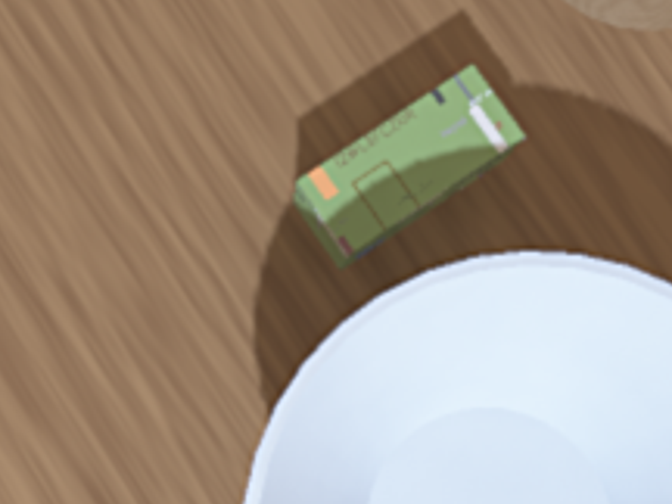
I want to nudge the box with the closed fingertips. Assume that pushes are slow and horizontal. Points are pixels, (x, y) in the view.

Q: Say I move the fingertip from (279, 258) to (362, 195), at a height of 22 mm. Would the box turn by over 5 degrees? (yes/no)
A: no

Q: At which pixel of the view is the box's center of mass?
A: (404, 170)

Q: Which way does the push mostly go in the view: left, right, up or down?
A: right
